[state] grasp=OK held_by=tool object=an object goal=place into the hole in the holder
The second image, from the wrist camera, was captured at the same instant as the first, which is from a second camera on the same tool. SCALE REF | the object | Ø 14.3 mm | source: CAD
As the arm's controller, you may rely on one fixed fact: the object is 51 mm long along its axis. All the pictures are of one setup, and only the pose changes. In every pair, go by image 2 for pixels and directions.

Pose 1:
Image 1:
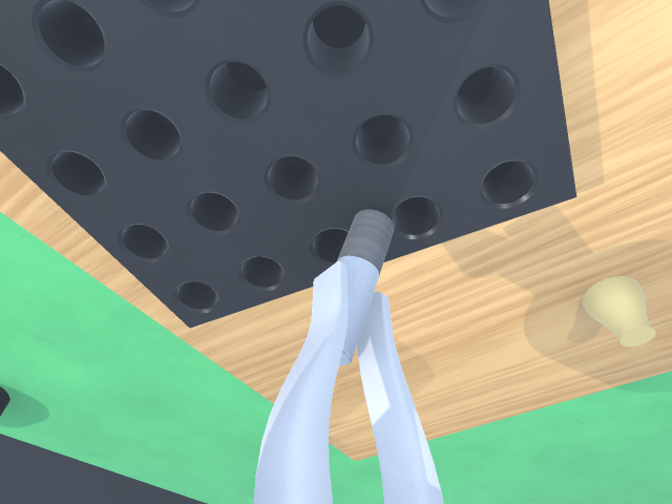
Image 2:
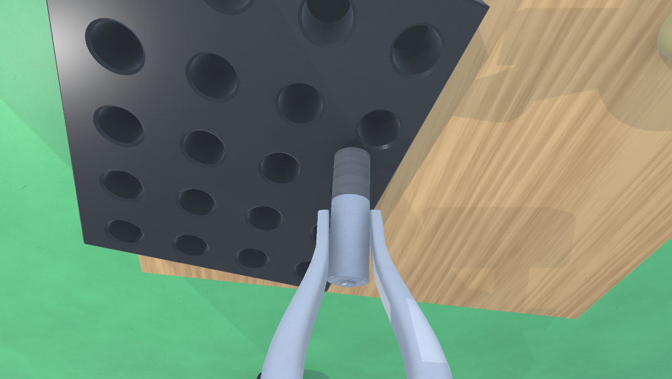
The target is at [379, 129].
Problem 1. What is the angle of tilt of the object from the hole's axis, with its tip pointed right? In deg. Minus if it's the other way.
6
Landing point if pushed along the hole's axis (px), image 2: [352, 152]
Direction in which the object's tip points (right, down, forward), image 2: [0.05, -0.89, 0.46]

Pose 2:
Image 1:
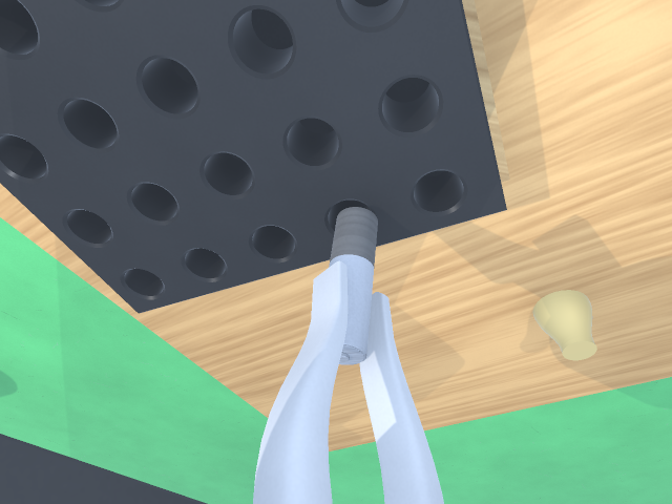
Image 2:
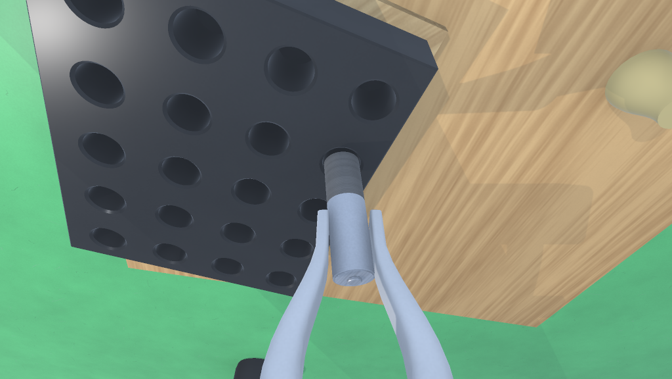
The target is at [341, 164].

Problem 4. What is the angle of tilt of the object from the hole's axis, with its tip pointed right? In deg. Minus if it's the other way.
-6
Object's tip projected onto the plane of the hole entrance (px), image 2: [341, 158]
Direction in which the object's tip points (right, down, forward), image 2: [-0.08, -0.80, 0.59]

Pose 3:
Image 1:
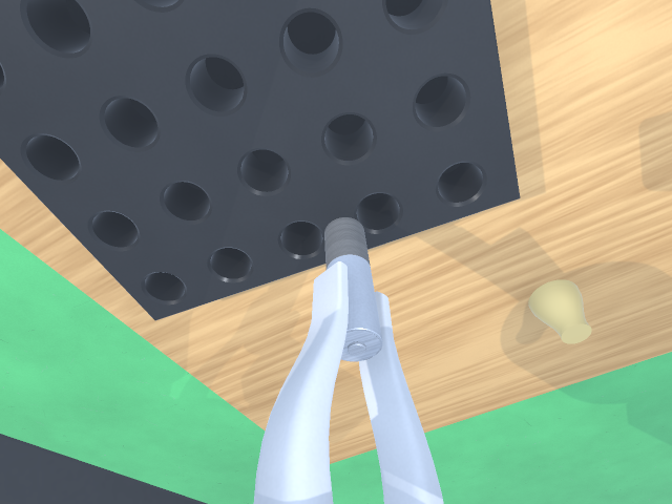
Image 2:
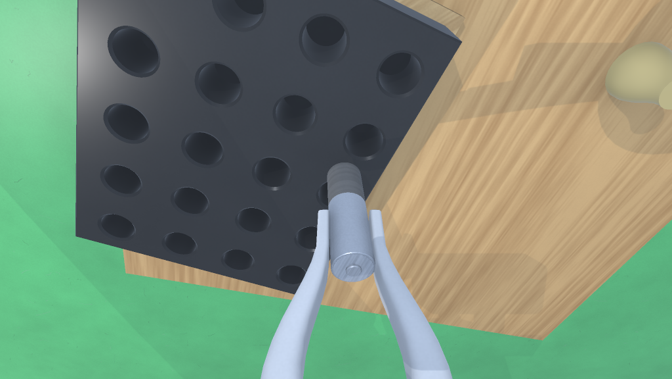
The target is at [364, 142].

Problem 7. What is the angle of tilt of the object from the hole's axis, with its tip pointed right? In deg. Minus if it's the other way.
-2
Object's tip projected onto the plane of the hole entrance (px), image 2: [343, 162]
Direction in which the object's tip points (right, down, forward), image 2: [-0.04, -0.61, 0.79]

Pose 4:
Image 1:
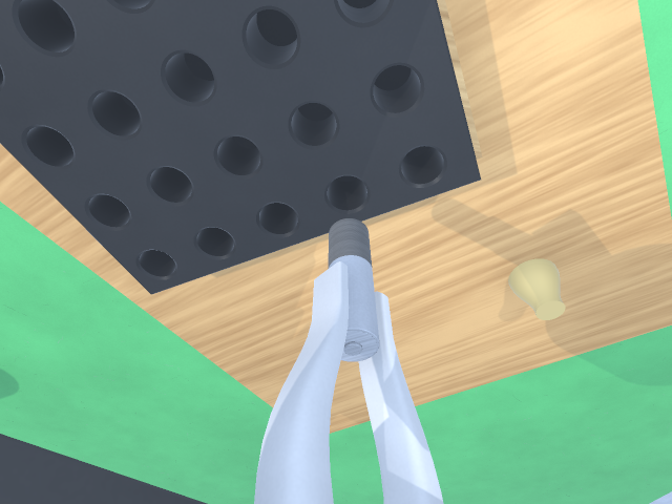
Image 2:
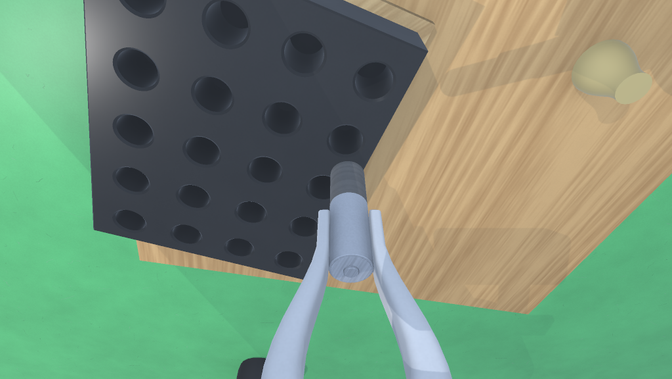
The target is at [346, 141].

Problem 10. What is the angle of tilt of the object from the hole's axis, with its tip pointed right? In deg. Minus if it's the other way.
0
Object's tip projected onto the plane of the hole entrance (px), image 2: [346, 141]
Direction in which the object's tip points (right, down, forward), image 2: [0.00, -0.63, 0.77]
